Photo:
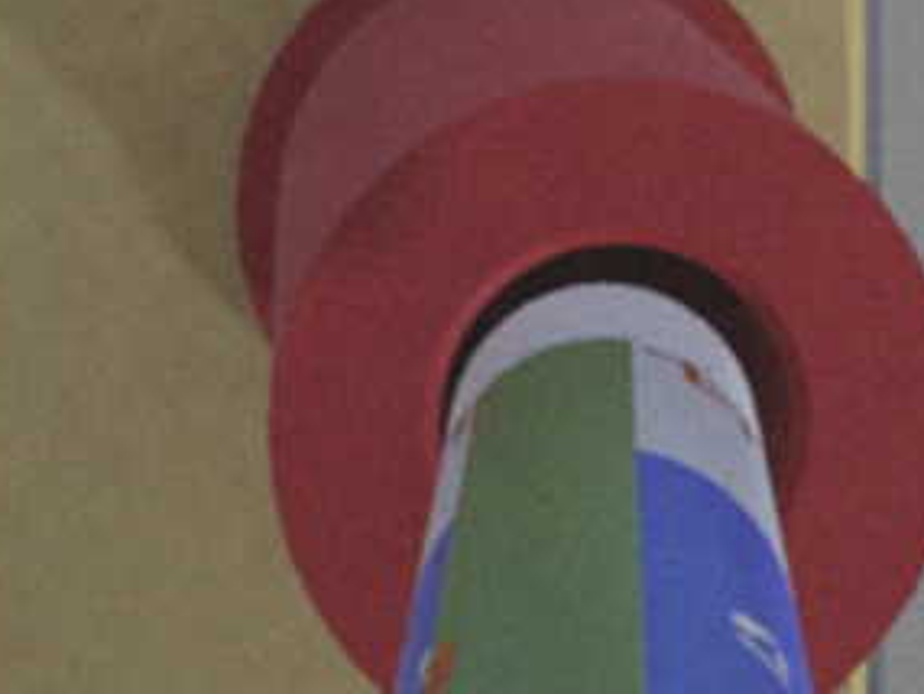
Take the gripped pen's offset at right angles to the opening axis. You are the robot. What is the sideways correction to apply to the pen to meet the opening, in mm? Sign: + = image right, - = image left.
+0.9 mm
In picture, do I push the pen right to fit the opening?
Yes
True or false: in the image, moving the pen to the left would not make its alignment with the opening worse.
False
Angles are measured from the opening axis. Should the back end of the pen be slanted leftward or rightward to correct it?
It should be slanted rightward.
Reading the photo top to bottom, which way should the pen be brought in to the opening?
Toward the bottom
